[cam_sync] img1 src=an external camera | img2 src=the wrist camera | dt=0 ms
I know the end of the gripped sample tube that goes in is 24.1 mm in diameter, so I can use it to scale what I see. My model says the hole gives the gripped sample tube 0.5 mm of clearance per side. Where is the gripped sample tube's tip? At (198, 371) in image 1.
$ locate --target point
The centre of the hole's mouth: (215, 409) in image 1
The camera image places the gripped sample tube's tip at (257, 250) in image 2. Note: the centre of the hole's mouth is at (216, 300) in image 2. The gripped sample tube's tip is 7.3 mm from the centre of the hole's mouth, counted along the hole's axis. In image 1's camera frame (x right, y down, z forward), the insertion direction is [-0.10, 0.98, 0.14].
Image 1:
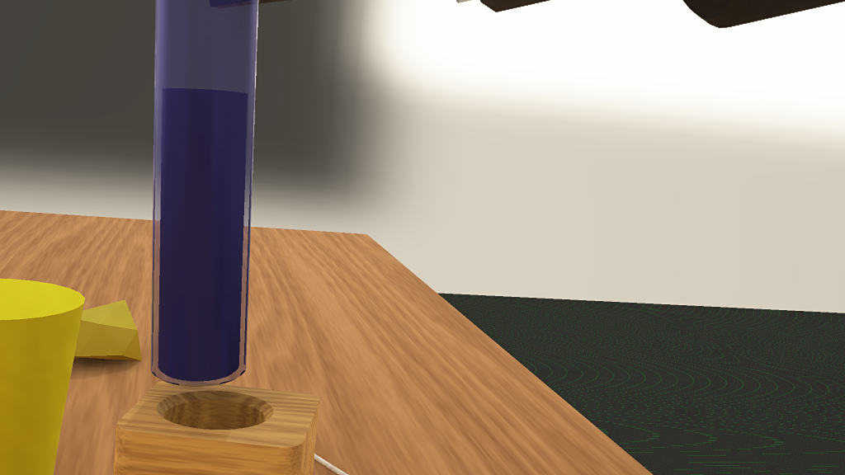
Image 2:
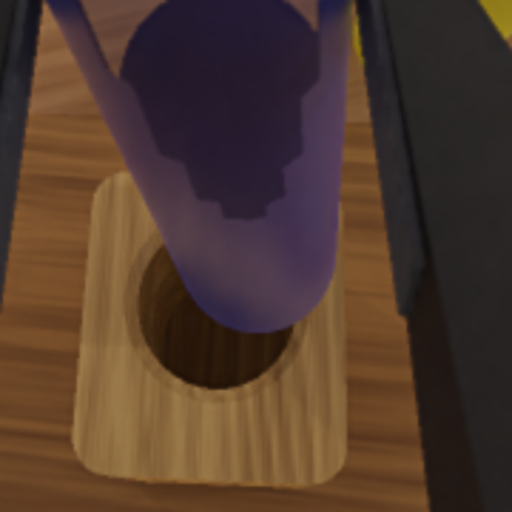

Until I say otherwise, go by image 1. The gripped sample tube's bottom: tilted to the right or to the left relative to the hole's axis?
Right
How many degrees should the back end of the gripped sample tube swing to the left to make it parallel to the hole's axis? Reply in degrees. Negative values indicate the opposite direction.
-2.6
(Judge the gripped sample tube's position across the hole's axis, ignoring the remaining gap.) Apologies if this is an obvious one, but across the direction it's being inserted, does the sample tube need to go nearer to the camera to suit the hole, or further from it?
nearer
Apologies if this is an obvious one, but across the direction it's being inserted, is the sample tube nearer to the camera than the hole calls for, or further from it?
further
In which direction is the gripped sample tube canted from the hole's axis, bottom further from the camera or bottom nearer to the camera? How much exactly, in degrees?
Further, 2.4 degrees
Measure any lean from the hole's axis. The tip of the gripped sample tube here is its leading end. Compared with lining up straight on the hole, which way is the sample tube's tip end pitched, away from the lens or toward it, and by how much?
Away from the lens, 2.4°
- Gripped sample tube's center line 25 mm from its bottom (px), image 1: (201, 278)
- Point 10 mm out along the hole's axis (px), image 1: (218, 371)
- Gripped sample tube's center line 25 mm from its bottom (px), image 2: (248, 207)
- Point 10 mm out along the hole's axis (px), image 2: (214, 290)
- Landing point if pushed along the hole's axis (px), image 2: (256, 259)
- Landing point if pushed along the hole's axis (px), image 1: (196, 398)
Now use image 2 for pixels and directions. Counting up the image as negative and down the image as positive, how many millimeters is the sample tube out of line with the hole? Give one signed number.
-6.2 mm
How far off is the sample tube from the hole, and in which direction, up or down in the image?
6.2 mm up
